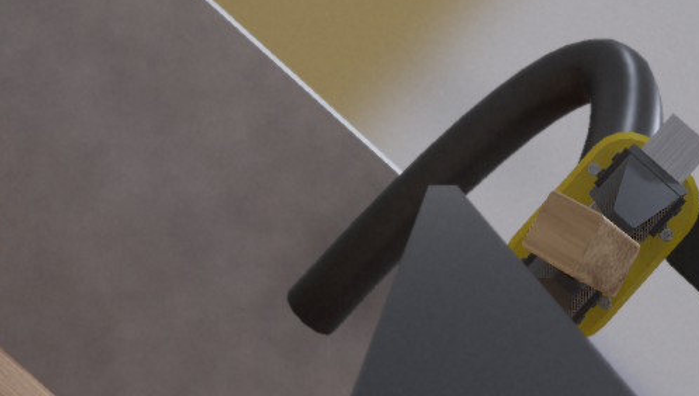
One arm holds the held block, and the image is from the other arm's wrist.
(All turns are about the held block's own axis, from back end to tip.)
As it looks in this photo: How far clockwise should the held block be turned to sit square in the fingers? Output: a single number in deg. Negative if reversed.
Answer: 14.7
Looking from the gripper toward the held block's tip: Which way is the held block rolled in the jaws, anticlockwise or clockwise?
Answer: Clockwise
